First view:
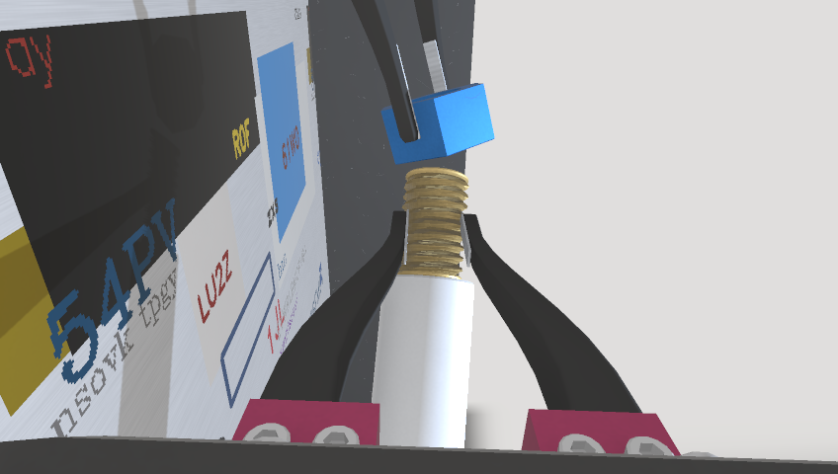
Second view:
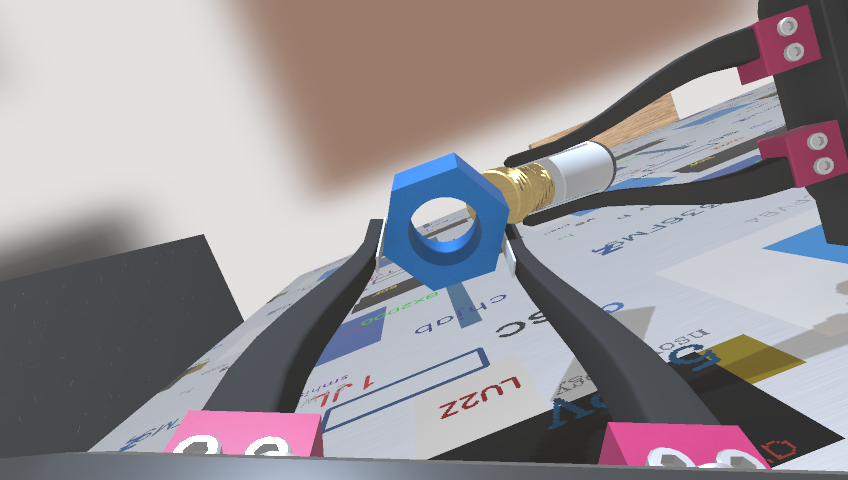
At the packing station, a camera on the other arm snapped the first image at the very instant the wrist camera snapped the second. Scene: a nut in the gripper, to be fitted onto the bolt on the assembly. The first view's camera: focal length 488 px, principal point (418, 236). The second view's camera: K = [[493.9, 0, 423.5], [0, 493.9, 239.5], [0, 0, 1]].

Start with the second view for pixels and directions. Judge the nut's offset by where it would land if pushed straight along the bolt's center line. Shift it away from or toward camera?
Toward

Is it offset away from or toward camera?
Away

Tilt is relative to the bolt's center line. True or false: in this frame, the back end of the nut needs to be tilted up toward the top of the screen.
True

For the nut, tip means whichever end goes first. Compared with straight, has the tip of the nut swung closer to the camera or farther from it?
farther

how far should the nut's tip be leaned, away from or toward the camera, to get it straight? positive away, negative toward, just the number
-28.7°

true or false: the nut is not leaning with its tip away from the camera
false
